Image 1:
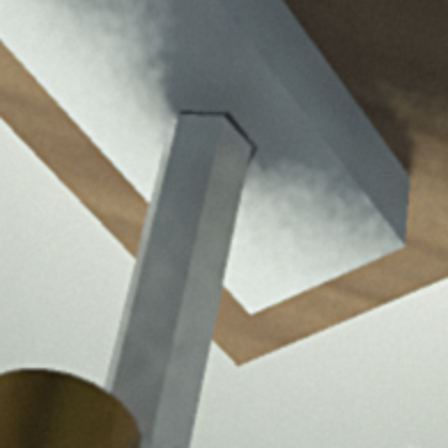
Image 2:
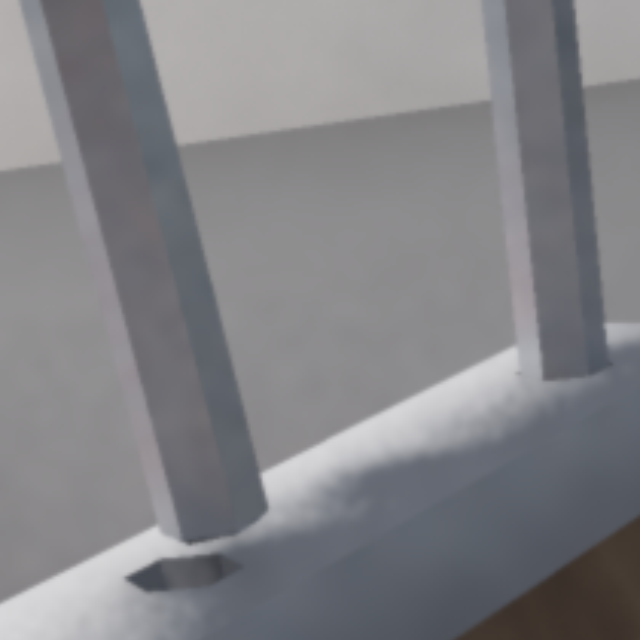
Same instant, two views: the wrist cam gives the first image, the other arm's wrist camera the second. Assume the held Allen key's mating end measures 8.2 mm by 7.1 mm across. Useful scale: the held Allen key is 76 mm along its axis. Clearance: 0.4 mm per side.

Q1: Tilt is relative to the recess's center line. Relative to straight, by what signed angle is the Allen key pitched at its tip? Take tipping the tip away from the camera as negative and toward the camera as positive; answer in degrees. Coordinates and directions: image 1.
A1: +7°
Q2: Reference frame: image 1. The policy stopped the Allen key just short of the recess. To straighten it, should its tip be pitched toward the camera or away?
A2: Its tip should be pitched away from the camera.
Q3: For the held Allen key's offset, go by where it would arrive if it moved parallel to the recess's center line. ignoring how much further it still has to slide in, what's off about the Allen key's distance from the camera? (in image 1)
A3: it's too close
